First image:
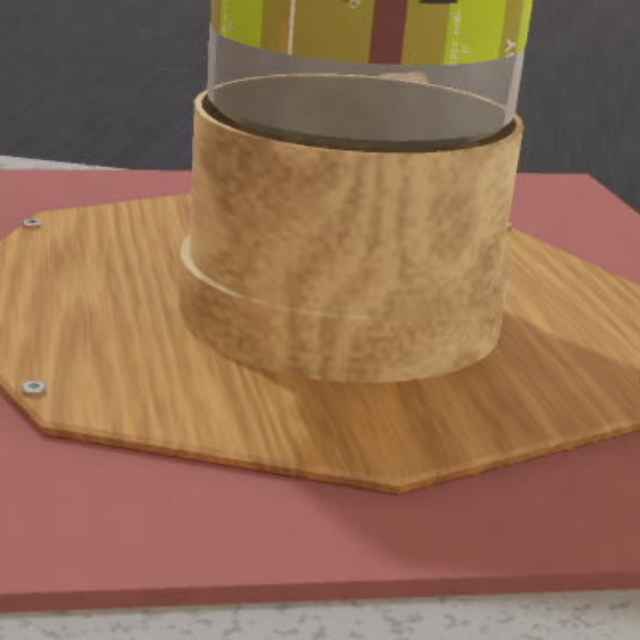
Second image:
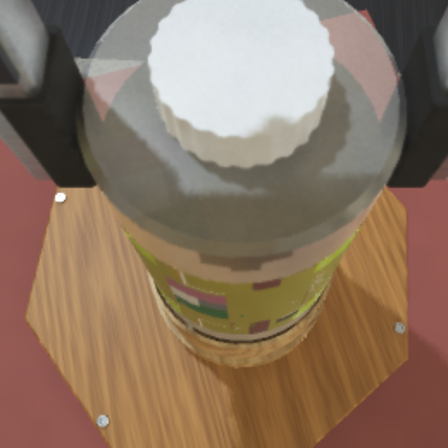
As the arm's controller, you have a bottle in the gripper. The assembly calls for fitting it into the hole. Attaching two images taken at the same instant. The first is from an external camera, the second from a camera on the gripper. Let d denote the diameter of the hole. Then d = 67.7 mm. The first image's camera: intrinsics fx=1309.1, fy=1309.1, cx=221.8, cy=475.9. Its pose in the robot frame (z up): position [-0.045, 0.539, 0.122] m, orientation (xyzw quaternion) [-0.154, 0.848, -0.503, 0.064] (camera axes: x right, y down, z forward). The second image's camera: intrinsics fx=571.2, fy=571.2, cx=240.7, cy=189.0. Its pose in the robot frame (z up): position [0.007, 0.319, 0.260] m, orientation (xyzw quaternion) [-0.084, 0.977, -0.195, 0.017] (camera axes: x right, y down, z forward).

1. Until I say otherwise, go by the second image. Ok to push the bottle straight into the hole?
Yes. It's lined up and straight, so push it straight in.
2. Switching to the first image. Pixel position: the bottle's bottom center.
(358, 109)
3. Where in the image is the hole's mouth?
(357, 110)
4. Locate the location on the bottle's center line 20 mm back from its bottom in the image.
(368, 12)
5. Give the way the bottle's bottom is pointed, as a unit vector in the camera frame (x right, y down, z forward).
[-0.05, 0.87, 0.49]
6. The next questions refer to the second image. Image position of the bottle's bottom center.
(241, 251)
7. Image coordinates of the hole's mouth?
(240, 251)
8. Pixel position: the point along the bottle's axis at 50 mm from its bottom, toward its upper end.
(241, 202)
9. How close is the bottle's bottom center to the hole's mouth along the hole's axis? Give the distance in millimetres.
0.1 mm
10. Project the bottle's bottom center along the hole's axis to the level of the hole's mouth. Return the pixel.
(241, 251)
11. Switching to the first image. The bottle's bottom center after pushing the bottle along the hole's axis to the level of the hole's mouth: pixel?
(358, 110)
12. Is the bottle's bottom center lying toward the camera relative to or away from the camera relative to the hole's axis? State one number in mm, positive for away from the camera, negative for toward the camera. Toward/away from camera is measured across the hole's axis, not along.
-0.1
